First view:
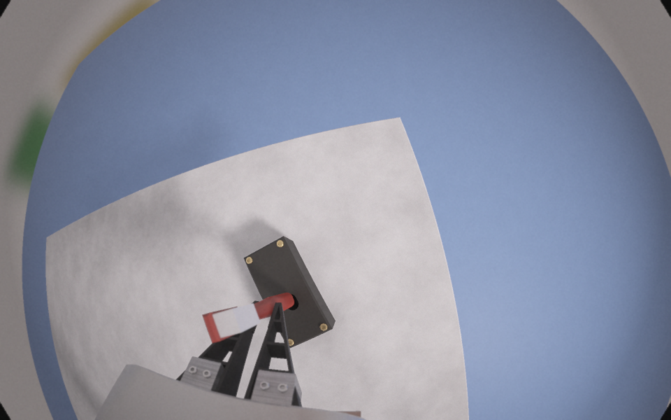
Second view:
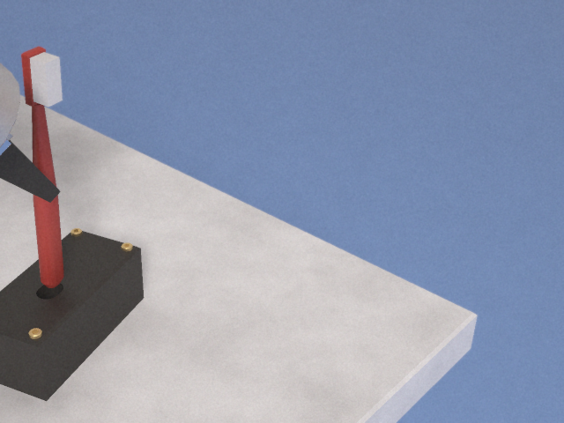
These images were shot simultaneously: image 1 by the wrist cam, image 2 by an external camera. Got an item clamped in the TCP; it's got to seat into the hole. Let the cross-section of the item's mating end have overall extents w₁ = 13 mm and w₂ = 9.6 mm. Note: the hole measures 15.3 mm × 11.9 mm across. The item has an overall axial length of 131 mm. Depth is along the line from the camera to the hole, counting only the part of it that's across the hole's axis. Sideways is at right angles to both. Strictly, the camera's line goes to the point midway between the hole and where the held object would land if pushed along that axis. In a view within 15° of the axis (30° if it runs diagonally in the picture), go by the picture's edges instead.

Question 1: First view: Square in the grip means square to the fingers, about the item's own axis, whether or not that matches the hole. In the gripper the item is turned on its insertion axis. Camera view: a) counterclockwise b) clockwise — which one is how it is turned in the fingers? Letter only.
a
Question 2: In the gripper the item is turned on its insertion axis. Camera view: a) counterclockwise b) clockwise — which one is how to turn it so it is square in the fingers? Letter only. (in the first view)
b
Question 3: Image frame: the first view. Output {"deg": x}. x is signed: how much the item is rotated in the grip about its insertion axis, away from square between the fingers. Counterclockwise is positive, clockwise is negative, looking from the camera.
{"deg": 21.4}
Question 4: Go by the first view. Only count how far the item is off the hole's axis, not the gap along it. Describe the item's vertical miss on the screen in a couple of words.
Too far up
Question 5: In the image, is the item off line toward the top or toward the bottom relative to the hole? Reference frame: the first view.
Toward the top
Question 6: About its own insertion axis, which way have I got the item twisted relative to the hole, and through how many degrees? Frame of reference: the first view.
Clockwise, through 6.7 degrees.
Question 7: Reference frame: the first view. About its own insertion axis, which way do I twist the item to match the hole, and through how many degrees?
Counterclockwise, through 6.7 degrees.
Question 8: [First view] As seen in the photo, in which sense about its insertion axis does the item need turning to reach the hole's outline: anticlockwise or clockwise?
anticlockwise
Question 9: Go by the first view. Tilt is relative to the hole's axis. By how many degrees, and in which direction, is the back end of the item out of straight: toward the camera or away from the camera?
2.7°, toward the camera
